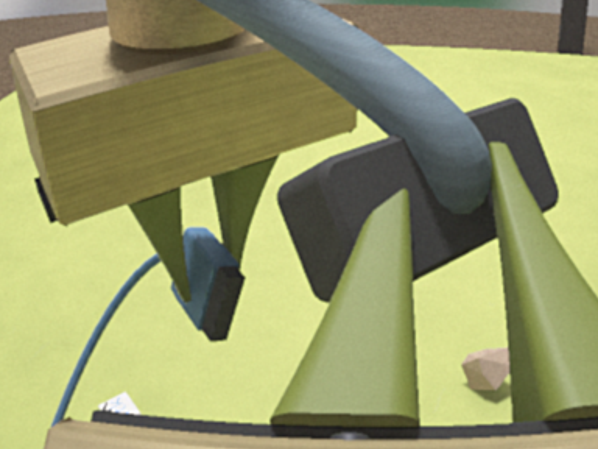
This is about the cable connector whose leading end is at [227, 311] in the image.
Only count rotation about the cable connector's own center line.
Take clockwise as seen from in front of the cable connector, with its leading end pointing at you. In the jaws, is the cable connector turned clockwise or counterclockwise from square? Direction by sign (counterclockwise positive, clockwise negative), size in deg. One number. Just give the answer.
-22
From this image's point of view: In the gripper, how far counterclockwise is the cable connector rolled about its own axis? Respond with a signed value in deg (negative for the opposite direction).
-22
